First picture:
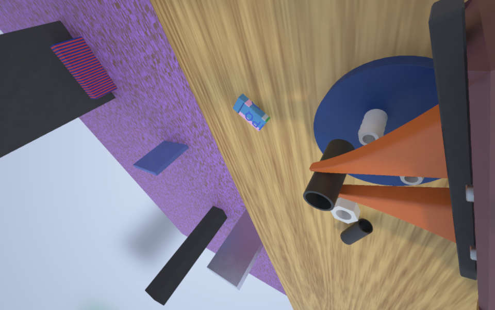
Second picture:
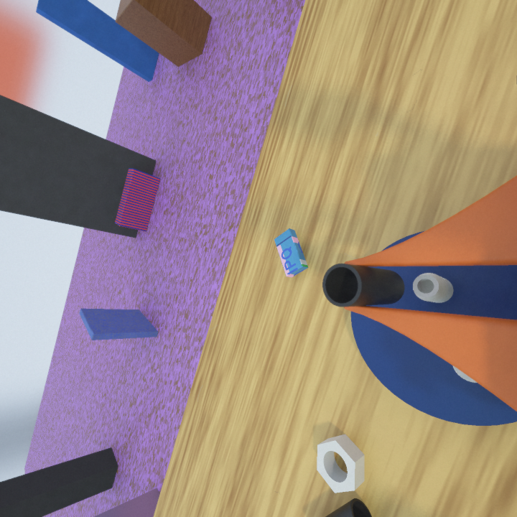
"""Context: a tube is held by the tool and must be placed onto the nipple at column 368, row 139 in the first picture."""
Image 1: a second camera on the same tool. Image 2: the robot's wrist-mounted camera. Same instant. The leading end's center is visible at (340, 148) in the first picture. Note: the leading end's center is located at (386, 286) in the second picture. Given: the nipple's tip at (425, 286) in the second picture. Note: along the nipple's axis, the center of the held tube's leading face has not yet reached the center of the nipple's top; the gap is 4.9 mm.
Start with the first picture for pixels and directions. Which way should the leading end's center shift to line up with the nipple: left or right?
right

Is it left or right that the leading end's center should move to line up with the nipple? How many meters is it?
right, 0.0130 m

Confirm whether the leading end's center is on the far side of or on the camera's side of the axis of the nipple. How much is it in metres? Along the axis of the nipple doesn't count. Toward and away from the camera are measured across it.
far side, 0.0091 m

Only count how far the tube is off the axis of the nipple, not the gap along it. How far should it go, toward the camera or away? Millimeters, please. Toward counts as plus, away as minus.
+9.1 mm

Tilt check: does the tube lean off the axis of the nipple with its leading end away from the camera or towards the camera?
towards

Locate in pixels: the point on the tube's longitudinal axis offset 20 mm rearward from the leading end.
(331, 171)

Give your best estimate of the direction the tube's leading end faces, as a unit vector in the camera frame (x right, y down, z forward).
[0.52, -0.69, 0.51]

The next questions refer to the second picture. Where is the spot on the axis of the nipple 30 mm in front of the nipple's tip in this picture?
(405, 279)

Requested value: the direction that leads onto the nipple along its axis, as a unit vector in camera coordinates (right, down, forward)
[0.70, 0.15, 0.70]

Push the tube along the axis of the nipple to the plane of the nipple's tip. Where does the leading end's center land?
(390, 287)

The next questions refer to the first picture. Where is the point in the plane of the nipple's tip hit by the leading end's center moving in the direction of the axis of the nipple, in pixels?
(342, 144)

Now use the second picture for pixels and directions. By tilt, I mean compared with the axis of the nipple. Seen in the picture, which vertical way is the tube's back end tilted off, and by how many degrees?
Down, 4.2°

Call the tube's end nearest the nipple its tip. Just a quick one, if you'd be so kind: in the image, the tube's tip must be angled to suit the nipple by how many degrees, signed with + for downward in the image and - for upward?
+4.2°
